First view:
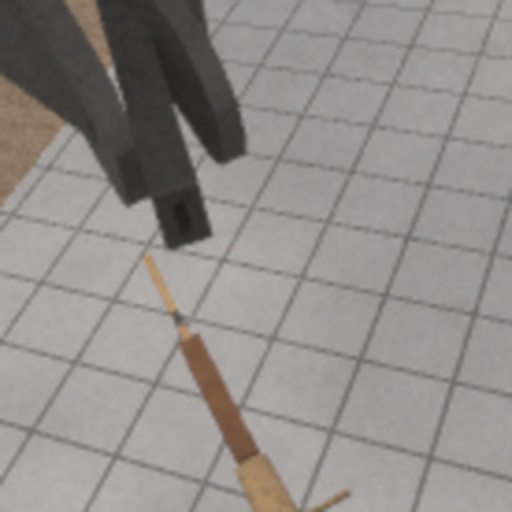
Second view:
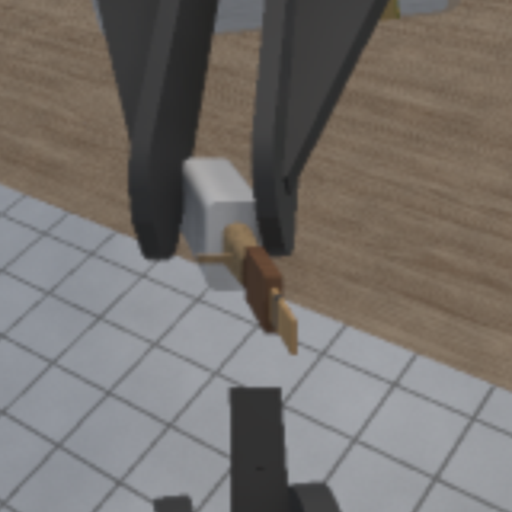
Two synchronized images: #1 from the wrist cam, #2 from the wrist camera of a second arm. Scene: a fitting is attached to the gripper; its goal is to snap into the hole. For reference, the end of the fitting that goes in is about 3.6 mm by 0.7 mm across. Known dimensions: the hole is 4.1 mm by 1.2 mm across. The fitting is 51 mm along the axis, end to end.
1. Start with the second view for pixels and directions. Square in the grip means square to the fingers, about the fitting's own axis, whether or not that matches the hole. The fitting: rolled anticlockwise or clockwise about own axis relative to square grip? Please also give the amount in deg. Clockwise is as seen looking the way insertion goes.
8° anticlockwise

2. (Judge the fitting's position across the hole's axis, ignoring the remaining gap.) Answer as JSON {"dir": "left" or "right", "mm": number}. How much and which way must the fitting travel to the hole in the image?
{"dir": "left", "mm": 4.0}

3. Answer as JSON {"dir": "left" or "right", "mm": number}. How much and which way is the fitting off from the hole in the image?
{"dir": "right", "mm": 4.0}

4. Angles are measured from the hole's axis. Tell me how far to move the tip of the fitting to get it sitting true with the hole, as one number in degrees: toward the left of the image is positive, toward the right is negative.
11°

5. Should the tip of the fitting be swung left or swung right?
It should be swung left.

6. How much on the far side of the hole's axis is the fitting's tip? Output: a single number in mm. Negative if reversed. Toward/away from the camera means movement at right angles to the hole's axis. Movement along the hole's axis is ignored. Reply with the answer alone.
-2.8

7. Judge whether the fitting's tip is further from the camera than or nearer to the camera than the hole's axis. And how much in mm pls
2.8 mm nearer

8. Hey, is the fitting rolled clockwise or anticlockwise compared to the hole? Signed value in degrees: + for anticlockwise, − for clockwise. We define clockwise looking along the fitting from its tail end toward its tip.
+4

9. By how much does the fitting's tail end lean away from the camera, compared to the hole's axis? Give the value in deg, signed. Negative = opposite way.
+18

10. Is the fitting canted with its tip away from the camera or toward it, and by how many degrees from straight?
Tip toward the camera, 18°

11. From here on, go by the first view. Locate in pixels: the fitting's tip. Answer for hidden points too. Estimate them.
(149, 263)

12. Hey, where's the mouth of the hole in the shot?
(182, 218)

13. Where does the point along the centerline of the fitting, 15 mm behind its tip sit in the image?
(230, 423)

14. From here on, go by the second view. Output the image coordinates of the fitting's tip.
(294, 337)

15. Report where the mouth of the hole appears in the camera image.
(255, 416)

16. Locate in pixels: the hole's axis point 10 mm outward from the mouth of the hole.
(252, 340)

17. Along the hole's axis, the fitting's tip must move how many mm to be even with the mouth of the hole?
7.0 mm

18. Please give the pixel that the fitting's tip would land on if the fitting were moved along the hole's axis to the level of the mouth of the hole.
(299, 392)

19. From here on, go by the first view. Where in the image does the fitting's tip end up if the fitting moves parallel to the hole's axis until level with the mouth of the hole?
(135, 207)

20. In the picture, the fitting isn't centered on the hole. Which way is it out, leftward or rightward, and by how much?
Leftward, 3.9 mm

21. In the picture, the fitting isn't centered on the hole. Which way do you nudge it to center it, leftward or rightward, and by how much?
Rightward, 3.9 mm
